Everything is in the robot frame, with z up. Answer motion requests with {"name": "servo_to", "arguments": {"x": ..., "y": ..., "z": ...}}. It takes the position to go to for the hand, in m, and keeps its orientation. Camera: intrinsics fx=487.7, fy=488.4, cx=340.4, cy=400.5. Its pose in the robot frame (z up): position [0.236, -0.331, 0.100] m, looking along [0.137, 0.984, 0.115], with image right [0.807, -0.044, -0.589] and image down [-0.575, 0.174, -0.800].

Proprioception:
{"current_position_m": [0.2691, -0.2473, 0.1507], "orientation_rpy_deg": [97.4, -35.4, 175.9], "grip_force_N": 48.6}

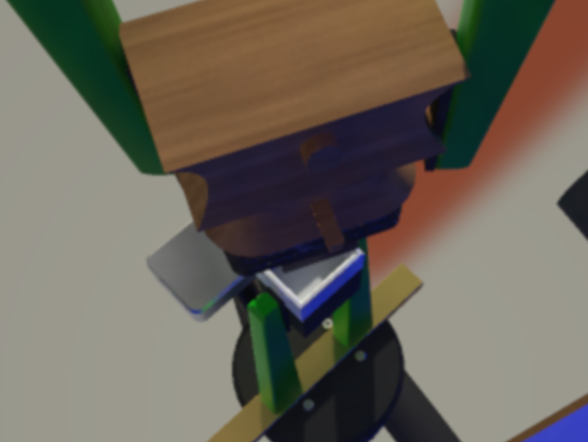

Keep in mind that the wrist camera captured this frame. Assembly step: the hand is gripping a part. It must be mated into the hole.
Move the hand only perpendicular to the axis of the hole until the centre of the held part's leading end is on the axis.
{"name": "servo_to", "arguments": {"x": 0.2688, "y": -0.2472, "z": 0.1525}}
